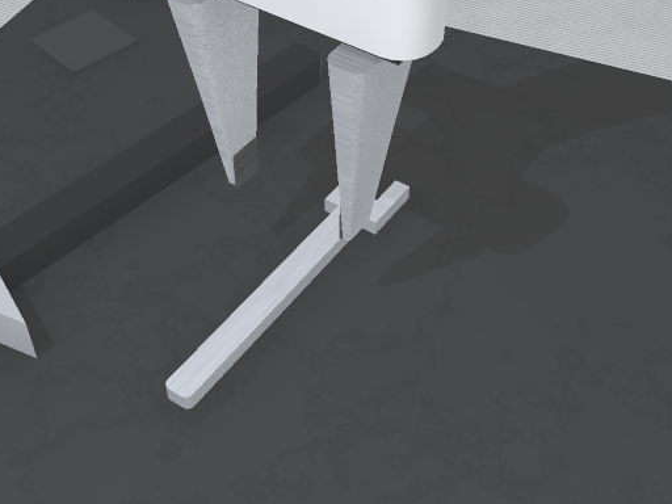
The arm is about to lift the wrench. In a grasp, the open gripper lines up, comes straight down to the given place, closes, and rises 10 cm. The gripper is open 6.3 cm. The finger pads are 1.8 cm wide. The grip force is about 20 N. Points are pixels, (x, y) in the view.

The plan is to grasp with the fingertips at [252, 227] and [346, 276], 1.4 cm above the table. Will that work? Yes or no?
No
